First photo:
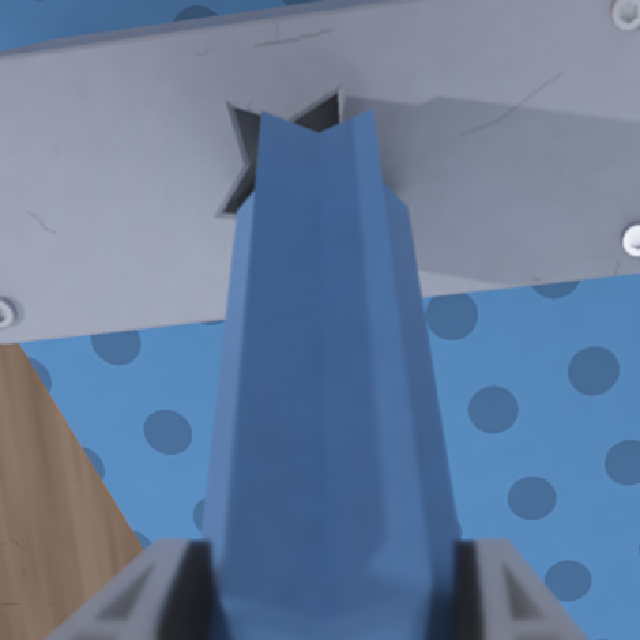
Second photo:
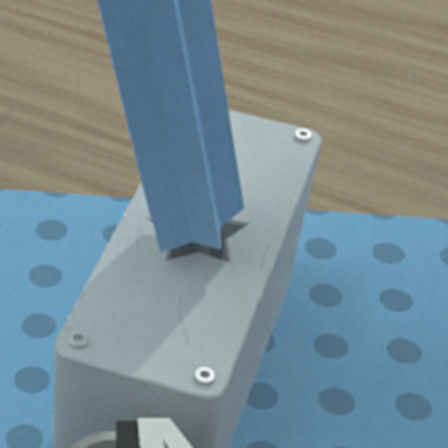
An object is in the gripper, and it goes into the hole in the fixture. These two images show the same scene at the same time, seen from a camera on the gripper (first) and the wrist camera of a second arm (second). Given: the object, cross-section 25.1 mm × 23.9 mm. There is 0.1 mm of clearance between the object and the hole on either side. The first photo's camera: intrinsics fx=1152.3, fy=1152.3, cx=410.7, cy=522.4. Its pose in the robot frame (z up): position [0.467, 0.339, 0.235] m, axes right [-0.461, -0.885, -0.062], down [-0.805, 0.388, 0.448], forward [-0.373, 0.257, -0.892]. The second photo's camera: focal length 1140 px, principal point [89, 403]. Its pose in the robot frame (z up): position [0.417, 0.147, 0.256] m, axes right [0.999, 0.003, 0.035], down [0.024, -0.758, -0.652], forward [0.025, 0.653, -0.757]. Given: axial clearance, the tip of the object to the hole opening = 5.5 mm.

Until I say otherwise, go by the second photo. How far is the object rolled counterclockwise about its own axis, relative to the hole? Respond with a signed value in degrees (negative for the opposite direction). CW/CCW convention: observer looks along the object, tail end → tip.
-7

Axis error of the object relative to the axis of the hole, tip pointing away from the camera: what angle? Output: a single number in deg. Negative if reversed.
3

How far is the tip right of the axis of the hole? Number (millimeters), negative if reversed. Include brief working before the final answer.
Tip at [195, 225], hole at [198, 231]
Gap along the axis ≈ 5.5 mm
Pushed straight in, it lands at [193, 241]
Its miss has a component of 3.5 px left
Scale that way ≈ 3.8 px/mm
Offset = 3.5 / 3.8 = 0.9 mm
=> -0.9

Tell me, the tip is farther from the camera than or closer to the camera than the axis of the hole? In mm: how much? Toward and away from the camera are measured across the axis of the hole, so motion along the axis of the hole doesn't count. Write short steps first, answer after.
The second photo: tip at [195, 225], hole at [198, 231]
The first photo: tip at [321, 179], hole at [297, 175]
Let g be the gap along the axis, d the offset away from the second photo's camera, and s the offset to the right in the second photo
s ≈ -0.9 mm
In the second photo it looks 1.4 mm out along the axis: 0.76 g + 0.65 d = 1.4
In the first photo it looks -2.0 mm out along the axis: 0.23 g + 0.85 d - 0.47 s = -2.0
Solving: g = 5.6 mm, d = -4.4 mm
=> 4.4 mm closer

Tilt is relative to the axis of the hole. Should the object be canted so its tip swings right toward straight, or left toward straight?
Left

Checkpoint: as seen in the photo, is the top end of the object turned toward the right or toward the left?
left
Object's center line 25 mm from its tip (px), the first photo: [323, 257]
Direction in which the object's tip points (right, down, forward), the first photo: [-0.07, -0.63, 0.77]
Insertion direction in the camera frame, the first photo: [0.06, -0.45, 0.89]
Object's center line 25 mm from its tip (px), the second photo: [179, 149]
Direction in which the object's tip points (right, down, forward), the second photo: [0.22, 0.63, 0.75]
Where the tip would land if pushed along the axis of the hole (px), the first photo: [326, 172]

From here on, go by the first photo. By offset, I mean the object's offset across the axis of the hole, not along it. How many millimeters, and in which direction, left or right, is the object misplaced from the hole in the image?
4.4 mm, right

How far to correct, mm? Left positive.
4.4 mm

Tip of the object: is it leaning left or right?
Left.

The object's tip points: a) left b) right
a
